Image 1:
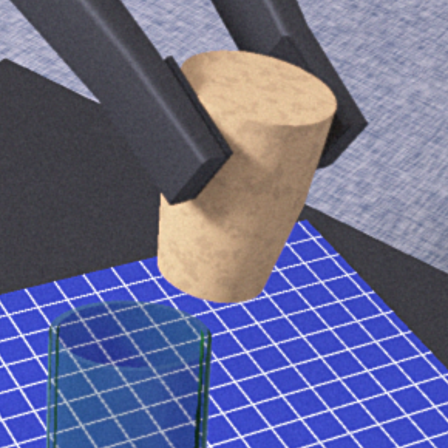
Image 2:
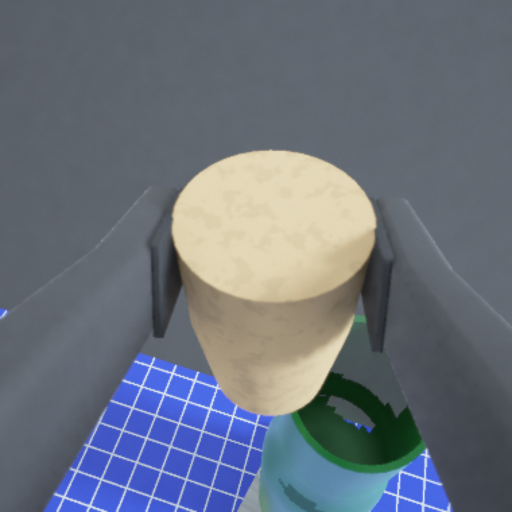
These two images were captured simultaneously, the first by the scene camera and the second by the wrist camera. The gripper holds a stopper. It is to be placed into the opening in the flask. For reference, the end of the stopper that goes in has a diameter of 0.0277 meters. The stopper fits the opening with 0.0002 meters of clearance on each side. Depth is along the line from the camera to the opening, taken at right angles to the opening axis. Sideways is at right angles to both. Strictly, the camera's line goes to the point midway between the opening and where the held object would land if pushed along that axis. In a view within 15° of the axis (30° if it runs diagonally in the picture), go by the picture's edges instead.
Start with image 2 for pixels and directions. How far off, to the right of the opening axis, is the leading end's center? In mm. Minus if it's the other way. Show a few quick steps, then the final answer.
Leading end at (269, 362), opening at (363, 389)
Gap along the axis ≈ 8.5 mm
Pushed straight in, it lands at (268, 374)
Its miss has a component of 95.6 px left
Scale that way ≈ 5.11 px/mm
Offset = 95.6 / 5.11 = 18.7 mm
Final answer: -18.7

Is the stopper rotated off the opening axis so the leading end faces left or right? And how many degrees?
Right, 5°

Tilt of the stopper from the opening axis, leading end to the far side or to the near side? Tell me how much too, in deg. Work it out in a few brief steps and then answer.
If it were straight, the stopper would be seen about 17° from end-on
It's seen about 30° from end-on
Its tail end leans 30 - 17 = 13° to the far side, so its leading end points to the near side
Final answer: Near side, 13°
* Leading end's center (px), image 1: (210, 271)
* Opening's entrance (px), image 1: (130, 334)
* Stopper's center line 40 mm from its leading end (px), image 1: (257, 89)
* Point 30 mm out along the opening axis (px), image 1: (135, 184)
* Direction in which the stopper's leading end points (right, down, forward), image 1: [-0.18, 0.90, 0.40]
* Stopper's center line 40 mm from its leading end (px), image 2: (273, 220)
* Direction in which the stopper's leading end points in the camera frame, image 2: [0.02, 0.71, 0.71]
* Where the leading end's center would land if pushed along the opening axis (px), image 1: (209, 312)

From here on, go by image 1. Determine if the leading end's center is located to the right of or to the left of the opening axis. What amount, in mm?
Right, 14.9 mm

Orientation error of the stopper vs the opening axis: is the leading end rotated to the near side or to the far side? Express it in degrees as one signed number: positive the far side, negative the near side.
+9

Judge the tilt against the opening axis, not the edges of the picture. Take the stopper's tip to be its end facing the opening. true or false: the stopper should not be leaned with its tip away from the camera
true

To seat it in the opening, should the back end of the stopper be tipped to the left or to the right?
left

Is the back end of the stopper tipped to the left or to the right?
right
